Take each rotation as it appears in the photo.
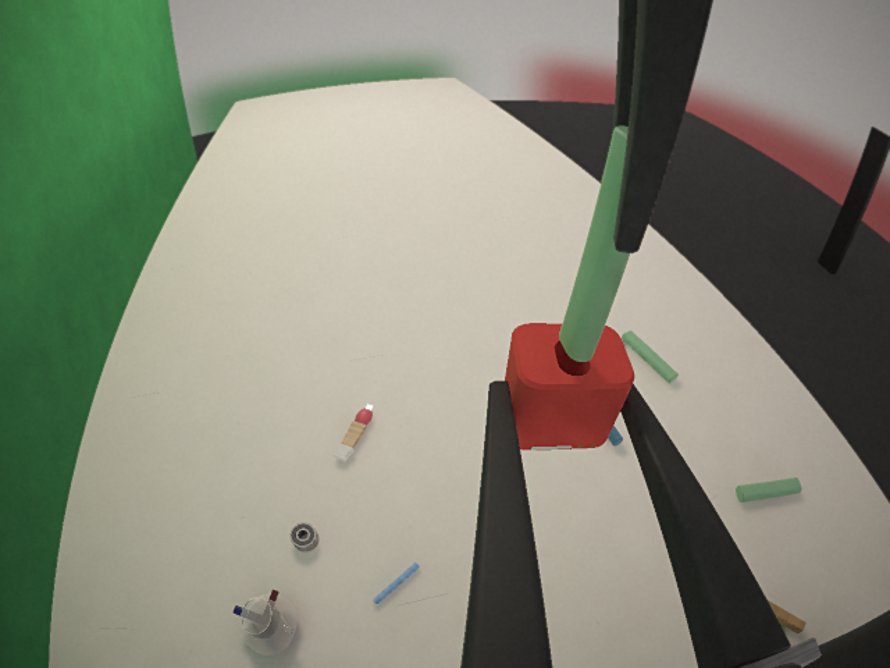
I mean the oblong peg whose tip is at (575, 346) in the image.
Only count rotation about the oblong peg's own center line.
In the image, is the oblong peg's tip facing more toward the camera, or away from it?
away
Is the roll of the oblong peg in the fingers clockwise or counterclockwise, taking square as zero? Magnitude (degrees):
counterclockwise, 22.7°
